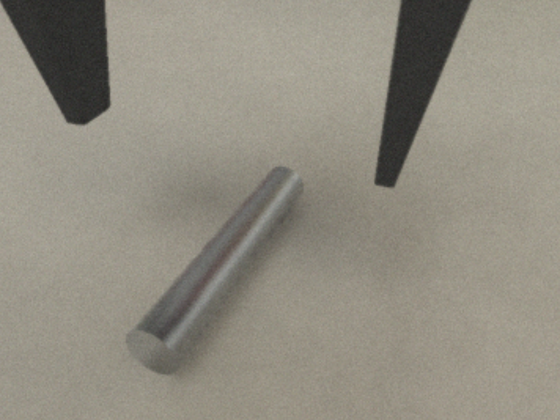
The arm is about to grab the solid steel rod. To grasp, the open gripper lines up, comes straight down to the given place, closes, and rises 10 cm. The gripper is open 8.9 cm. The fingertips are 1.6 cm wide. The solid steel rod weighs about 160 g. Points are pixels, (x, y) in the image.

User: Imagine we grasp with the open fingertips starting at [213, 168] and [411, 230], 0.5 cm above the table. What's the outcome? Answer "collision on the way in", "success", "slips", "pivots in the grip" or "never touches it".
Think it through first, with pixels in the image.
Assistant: Way in: clear.
The fingers overlap it by 1.2 cm from their tips.
Width at the pads: 1.6 cm
Once gripped, the pads press on it head-on.
Weight: about 160 g
Center of mass: [231, 251], 4.5 cm horizontally from the middle of where it's gripped
The pads can hold that.
Answer: success
